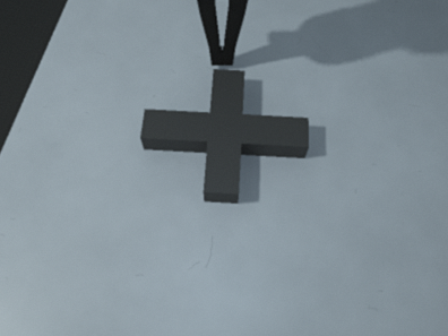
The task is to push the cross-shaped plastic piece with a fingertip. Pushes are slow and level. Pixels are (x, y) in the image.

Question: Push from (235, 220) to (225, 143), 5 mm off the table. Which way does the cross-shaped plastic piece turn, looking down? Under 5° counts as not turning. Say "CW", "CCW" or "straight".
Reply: straight
